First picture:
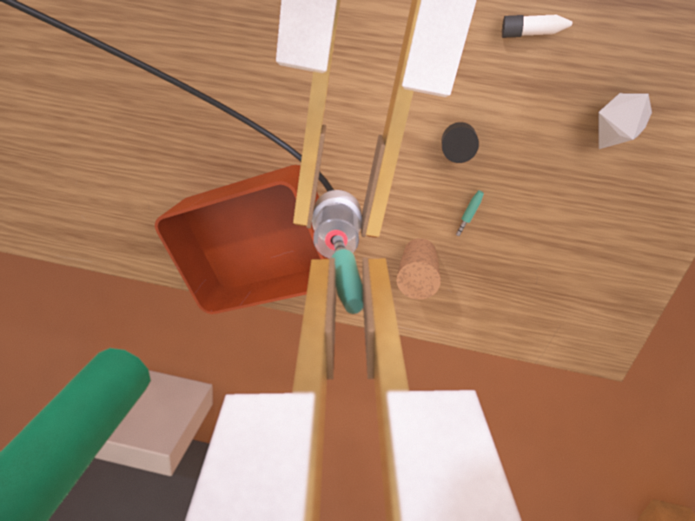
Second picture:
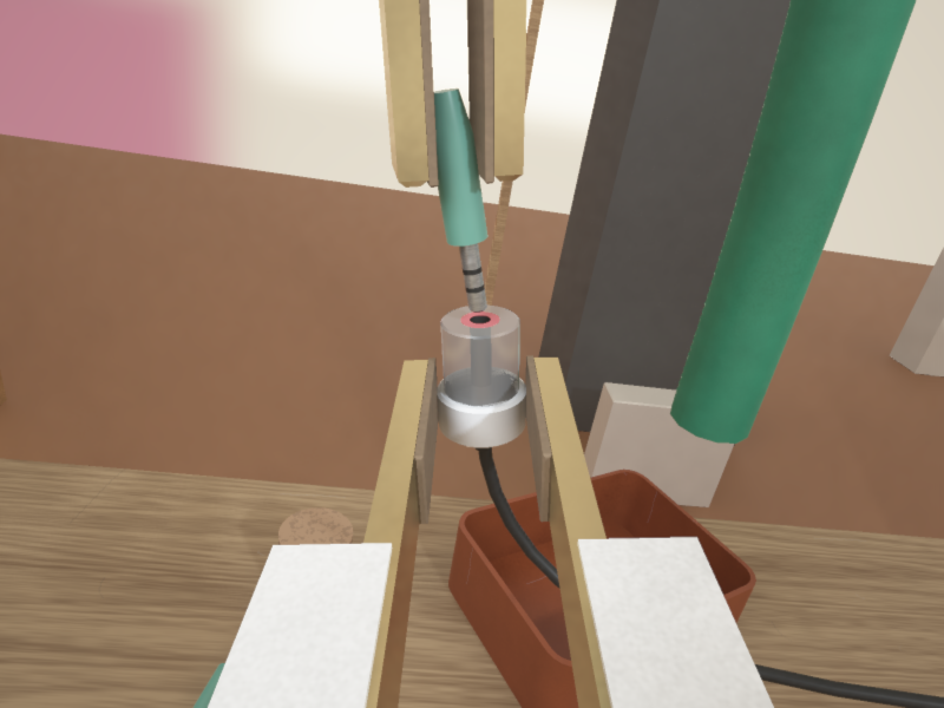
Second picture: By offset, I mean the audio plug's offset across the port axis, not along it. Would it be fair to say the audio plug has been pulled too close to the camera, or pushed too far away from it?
pulled
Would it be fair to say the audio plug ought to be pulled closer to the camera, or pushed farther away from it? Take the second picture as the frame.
pushed
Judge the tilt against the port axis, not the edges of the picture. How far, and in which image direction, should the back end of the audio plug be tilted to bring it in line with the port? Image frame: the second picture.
7.0° to the right
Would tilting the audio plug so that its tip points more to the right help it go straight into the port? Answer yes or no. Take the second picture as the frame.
no
